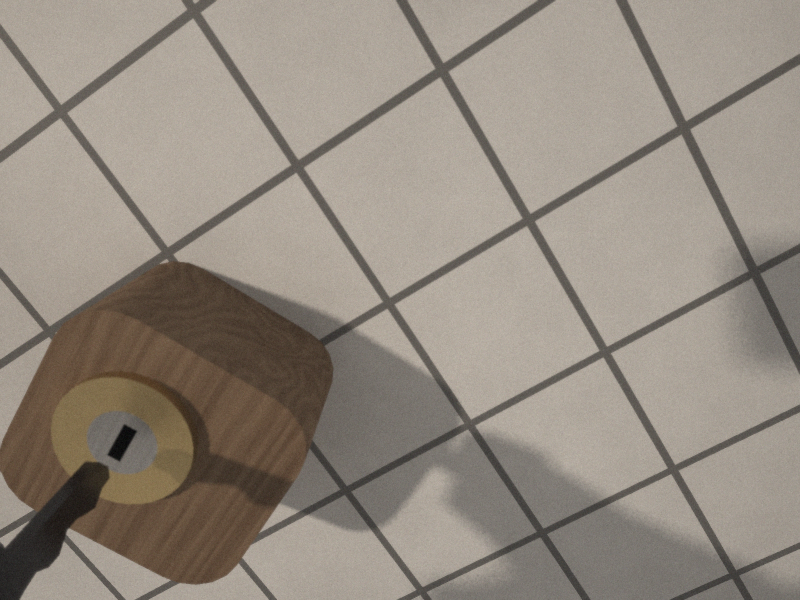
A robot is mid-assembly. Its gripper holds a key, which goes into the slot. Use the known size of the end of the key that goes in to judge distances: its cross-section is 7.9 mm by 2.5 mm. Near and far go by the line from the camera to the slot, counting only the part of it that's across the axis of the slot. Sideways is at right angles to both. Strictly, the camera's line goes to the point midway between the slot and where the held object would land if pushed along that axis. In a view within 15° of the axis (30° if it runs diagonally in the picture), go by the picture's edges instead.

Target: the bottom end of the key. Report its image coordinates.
(102, 471)
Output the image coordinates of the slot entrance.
(122, 443)
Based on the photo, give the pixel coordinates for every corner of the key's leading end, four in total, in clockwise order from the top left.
(94, 466), (108, 466), (109, 477), (96, 477)
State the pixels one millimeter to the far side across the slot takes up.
4.4
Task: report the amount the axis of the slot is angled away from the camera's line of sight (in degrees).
39
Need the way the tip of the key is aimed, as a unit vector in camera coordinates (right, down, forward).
[0.02, -0.30, 0.95]
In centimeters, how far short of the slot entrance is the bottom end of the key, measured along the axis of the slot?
0.8 cm
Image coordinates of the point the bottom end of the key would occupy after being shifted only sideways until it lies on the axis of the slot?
(101, 465)
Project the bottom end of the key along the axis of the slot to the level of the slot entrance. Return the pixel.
(122, 448)
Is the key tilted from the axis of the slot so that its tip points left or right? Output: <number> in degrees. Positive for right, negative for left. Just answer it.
0
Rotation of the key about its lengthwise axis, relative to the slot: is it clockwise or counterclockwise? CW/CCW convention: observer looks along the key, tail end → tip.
counterclockwise
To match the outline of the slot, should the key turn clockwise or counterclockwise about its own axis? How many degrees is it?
31° clockwise
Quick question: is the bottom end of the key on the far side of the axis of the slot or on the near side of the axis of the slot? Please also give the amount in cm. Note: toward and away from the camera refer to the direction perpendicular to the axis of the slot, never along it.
0.1 cm to the far side
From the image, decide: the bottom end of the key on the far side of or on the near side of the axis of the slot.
far side
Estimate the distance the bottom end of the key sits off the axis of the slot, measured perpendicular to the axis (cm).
0.1
